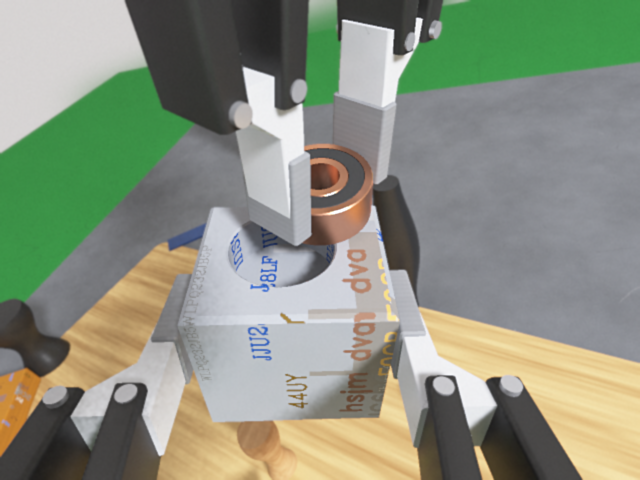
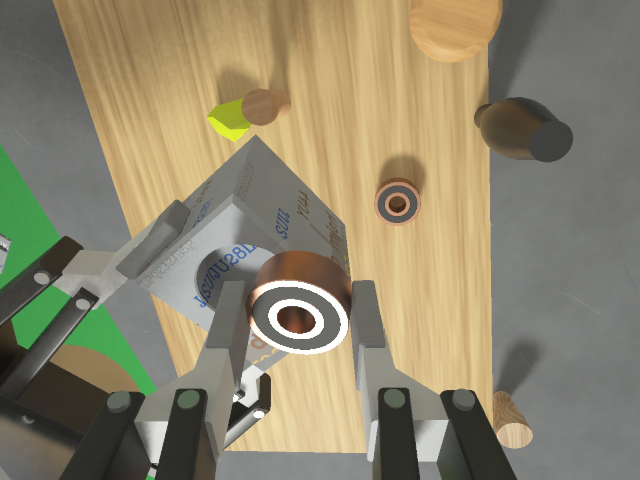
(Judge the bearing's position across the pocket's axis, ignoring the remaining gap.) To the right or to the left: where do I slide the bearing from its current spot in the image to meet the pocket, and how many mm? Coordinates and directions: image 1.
To the left, 13.2 mm

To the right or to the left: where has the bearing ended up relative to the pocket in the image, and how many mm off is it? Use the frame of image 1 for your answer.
To the right, 13.2 mm

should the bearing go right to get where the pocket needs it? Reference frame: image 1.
no

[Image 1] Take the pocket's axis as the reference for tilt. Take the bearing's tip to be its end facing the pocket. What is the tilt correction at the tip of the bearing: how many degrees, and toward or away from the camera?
9° toward the camera

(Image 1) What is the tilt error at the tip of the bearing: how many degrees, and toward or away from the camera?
9° away from the camera

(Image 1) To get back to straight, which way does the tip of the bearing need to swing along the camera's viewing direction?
Toward the camera

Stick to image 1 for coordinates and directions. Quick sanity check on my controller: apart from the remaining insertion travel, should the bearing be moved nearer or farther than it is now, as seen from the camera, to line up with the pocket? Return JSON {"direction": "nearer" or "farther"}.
{"direction": "nearer"}

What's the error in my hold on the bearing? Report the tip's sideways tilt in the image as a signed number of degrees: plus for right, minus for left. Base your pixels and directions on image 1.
4°

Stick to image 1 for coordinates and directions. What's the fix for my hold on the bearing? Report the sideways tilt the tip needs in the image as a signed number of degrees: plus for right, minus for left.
-4°
